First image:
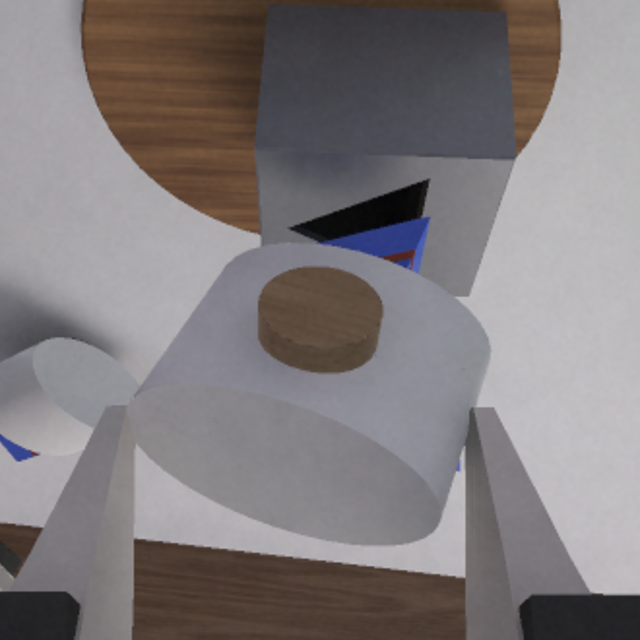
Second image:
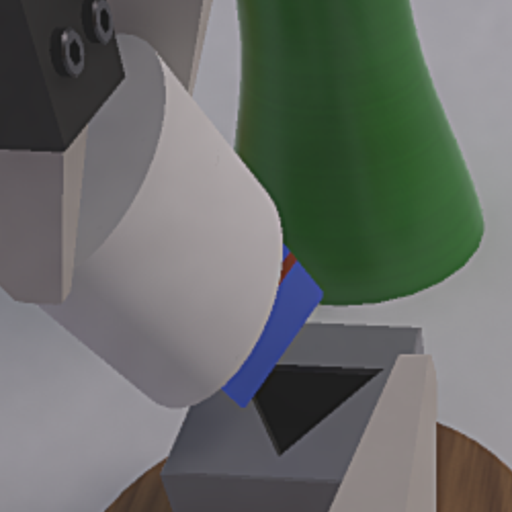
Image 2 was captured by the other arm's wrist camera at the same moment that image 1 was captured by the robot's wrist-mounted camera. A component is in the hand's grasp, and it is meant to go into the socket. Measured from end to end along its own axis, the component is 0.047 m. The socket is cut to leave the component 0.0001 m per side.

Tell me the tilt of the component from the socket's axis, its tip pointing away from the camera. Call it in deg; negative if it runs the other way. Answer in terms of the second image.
11
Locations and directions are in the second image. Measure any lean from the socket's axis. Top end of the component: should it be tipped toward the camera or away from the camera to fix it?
away
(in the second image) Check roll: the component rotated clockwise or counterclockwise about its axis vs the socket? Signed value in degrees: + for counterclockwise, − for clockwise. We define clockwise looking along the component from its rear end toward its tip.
0
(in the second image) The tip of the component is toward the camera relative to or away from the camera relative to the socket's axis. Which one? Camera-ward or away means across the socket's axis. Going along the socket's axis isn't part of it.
Away
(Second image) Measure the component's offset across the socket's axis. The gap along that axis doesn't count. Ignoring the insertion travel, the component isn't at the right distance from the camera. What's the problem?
It's too far from the camera.
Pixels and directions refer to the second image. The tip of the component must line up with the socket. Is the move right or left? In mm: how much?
Right, 5.0 mm
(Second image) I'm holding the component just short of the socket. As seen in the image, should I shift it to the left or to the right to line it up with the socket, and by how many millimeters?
To the right, 5.0 mm
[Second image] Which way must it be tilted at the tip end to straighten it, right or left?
left
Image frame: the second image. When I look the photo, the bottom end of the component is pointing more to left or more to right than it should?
right
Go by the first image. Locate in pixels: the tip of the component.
(378, 266)
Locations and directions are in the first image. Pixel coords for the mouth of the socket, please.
(374, 232)
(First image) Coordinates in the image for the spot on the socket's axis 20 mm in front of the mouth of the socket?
(372, 327)
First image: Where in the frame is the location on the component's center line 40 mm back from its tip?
(295, 432)
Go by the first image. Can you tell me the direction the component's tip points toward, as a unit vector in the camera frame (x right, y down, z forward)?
[0.35, -0.72, 0.60]
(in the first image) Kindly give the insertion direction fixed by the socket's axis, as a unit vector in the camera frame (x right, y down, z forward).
[0.05, -0.92, 0.38]
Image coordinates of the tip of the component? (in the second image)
(257, 340)
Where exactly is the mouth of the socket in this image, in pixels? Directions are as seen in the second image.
(299, 394)
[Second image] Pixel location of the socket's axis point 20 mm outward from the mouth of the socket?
(280, 303)
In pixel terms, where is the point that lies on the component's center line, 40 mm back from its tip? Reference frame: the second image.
(109, 186)
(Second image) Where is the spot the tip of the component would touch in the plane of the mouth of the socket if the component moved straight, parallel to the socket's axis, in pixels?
(269, 391)
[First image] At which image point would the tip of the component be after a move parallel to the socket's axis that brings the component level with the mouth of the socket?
(379, 210)
